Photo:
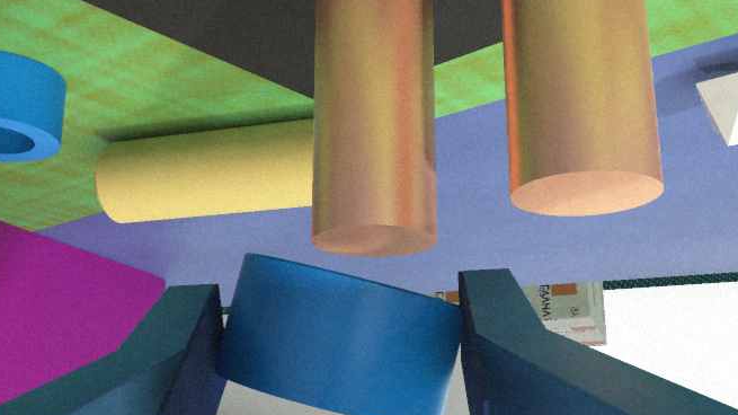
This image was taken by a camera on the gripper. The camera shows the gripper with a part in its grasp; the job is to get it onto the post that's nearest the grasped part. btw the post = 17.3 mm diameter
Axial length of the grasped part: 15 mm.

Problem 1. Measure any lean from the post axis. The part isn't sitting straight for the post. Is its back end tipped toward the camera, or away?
Away
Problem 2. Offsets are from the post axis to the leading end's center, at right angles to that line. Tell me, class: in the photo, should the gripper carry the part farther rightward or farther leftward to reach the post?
It should carry it farther rightward.
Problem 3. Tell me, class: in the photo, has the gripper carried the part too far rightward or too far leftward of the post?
It has carried it too far leftward.
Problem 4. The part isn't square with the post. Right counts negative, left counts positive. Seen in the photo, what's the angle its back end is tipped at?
14°
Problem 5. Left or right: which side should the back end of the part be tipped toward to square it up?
Right
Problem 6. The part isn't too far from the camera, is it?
No, it isn't.
